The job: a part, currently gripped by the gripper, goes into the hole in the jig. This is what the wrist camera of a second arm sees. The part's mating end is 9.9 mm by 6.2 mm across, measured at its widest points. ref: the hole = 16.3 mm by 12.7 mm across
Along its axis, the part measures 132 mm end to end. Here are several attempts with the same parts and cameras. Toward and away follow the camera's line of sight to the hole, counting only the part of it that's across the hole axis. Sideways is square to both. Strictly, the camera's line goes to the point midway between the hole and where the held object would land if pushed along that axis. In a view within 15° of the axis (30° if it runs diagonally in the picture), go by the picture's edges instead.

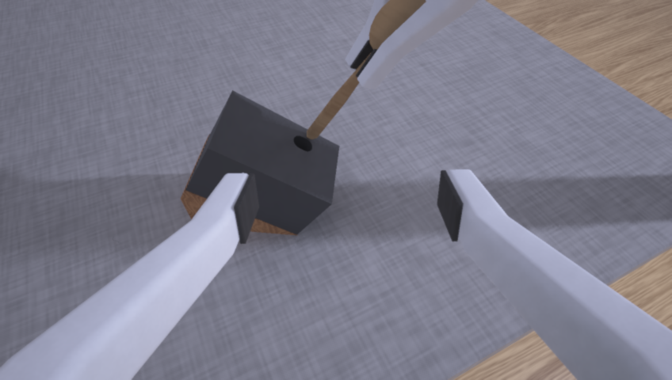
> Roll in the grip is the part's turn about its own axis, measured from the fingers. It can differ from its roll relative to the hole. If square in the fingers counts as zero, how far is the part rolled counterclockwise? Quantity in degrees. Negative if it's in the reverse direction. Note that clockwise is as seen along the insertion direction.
-29
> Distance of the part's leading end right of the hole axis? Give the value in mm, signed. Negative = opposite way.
1
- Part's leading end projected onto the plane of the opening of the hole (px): (309, 137)

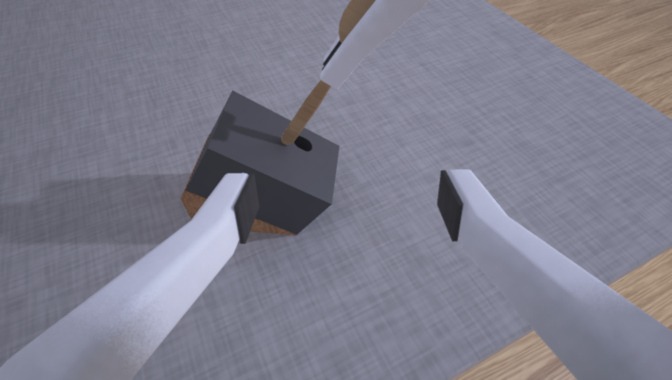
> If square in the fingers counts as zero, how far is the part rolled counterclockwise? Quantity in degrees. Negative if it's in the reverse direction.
0
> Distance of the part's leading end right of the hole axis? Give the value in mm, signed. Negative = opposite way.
-11
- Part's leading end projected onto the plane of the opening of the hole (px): (285, 142)

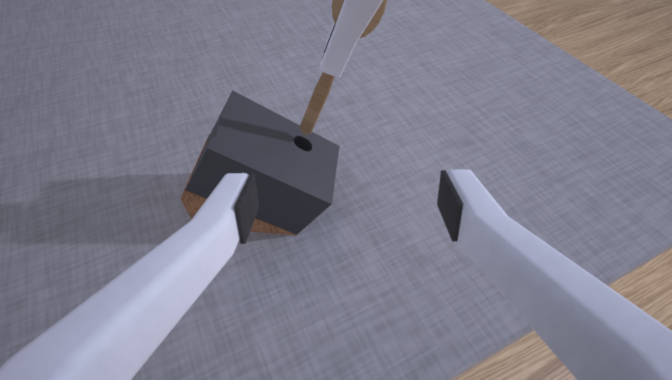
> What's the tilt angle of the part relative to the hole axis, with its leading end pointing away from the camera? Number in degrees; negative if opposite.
10
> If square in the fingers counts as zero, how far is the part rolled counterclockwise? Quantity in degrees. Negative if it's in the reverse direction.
-16
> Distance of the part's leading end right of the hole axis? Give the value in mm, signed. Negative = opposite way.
-5
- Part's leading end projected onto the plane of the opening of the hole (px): (298, 139)

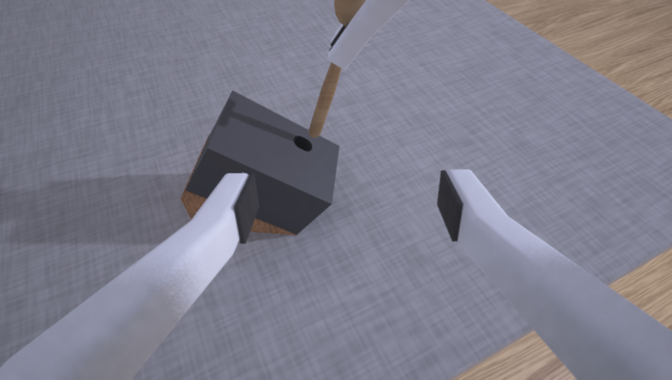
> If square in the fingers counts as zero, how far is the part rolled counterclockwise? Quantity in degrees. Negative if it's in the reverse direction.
22
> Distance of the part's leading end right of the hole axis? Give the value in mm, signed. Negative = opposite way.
2
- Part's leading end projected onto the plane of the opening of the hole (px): (307, 142)

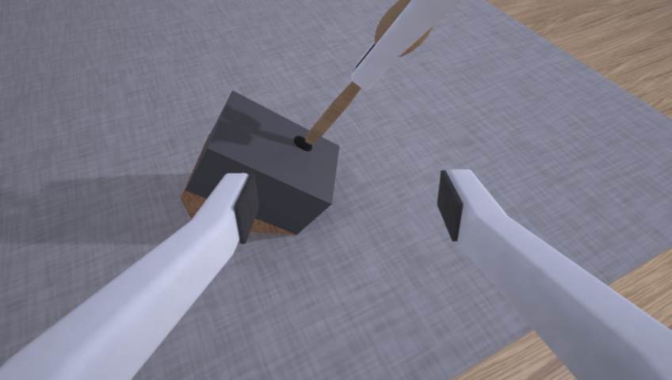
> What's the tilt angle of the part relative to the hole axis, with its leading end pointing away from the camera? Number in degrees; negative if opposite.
0
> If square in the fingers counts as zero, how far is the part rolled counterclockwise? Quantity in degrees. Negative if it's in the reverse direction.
11
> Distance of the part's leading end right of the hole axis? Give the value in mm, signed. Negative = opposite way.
2
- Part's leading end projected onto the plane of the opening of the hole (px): (305, 145)

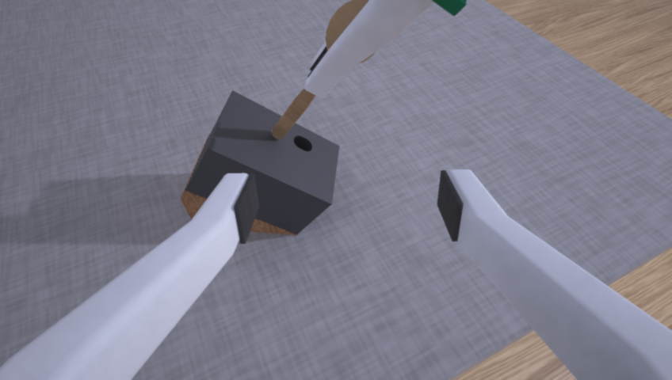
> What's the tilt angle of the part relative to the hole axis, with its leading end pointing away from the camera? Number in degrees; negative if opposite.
10
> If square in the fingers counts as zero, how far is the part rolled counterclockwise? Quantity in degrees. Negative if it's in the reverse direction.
-15
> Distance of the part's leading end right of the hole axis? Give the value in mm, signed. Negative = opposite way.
-19
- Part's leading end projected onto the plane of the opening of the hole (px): (275, 136)

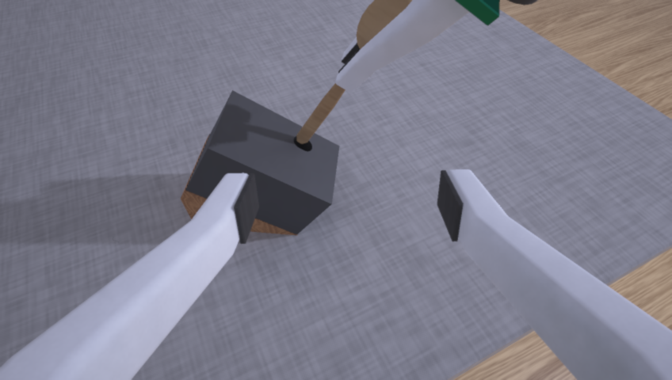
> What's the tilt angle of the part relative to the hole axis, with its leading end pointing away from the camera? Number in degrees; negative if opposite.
2
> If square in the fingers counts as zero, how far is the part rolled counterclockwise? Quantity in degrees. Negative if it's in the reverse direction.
-6
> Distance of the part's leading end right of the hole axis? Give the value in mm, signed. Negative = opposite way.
-3
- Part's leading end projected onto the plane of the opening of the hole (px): (299, 141)

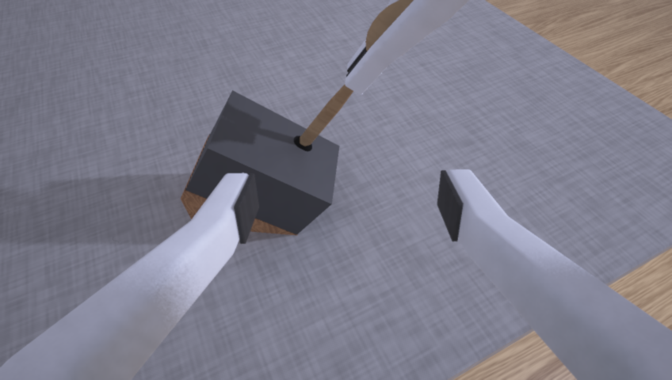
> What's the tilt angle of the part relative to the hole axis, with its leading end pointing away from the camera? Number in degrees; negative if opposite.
0
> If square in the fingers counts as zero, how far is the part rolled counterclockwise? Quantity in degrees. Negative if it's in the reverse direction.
0
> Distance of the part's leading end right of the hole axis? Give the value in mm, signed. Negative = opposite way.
0
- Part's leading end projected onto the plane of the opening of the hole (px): (303, 143)
